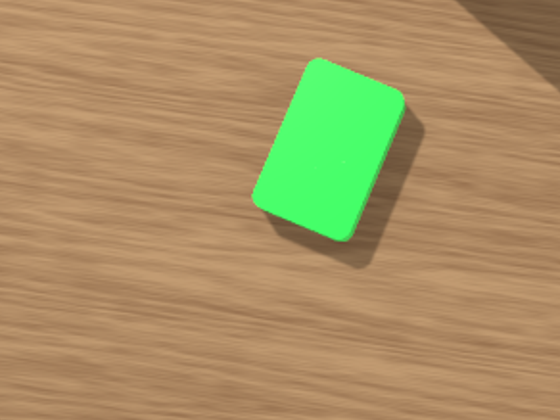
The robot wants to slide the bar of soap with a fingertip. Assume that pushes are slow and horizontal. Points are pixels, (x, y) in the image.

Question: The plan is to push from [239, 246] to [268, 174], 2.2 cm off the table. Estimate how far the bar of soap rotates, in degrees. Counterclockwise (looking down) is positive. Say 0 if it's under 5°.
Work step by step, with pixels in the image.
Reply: In the image, it goes mostly up.
The center of mass is at [330, 151].
The push's line passes left of the center of mass.
Pushing up, left of the center of mass, turns it clockwise.
Answer: -13
